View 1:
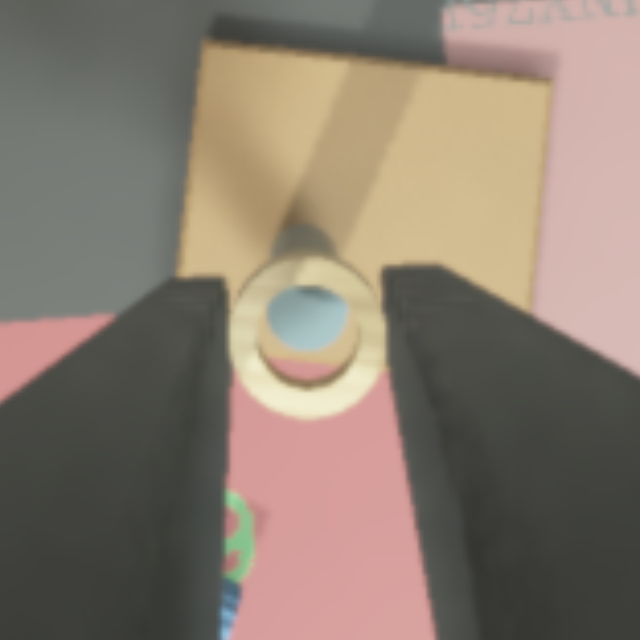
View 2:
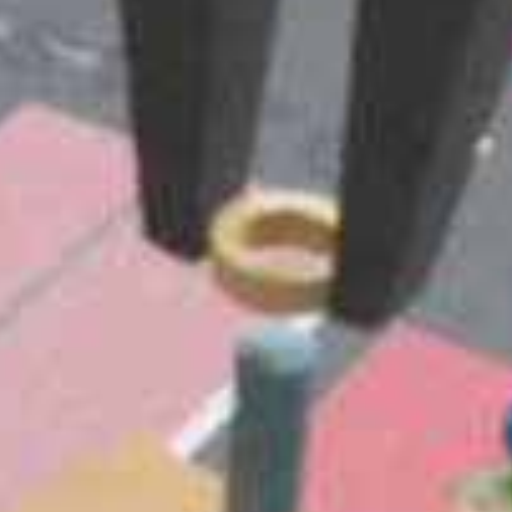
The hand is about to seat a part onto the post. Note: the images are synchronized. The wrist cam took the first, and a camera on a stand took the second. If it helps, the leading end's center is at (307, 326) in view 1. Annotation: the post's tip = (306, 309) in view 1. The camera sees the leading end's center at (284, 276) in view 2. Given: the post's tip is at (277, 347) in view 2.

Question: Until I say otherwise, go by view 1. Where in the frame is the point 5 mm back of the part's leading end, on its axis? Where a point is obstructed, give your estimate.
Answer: (307, 336)
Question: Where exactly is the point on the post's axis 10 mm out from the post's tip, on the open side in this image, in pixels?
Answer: (307, 326)
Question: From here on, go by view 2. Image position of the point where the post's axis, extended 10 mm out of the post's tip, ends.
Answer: (284, 278)
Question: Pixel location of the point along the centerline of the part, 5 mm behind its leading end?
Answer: (288, 240)
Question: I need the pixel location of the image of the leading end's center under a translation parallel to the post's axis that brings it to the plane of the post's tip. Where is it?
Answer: (277, 347)
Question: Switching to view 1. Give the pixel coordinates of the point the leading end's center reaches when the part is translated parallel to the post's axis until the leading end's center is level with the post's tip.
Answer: (306, 309)
